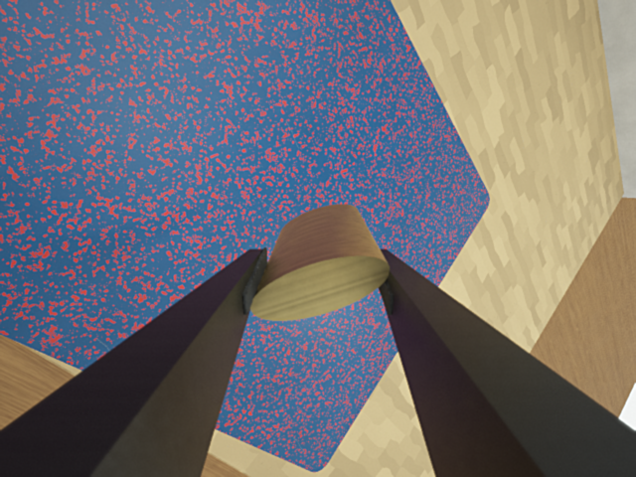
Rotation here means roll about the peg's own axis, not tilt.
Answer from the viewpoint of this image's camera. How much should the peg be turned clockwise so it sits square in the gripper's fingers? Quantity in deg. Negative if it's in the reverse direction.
19.0
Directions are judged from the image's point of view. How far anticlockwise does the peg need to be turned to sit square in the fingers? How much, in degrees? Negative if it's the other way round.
-19.0
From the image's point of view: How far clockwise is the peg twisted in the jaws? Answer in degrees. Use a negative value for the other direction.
-19.0
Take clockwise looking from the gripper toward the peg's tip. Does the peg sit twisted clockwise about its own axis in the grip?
No
